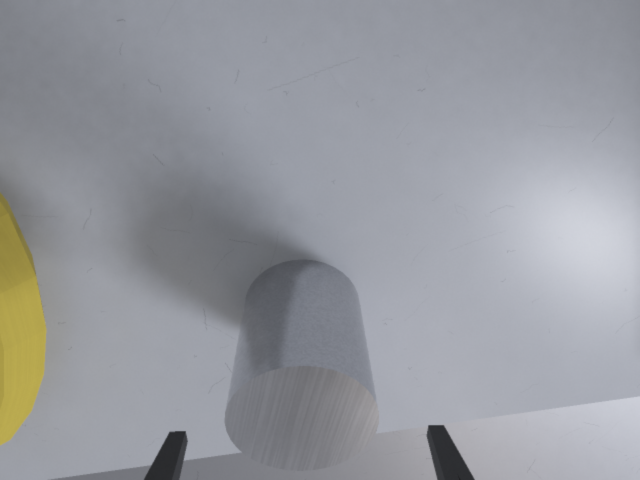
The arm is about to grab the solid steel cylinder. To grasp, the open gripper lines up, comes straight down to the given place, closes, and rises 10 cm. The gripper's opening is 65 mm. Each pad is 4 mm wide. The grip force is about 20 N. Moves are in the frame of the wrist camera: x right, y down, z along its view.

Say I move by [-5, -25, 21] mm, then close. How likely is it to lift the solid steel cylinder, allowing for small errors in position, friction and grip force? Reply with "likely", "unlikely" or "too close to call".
too close to call

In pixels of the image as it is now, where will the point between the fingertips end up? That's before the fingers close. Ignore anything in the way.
[295, 327]

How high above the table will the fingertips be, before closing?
24 mm

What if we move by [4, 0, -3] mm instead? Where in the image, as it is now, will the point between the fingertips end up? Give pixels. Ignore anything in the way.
[321, 438]

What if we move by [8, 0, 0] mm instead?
[339, 433]

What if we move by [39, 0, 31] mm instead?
[425, 395]

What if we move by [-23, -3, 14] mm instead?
[232, 404]
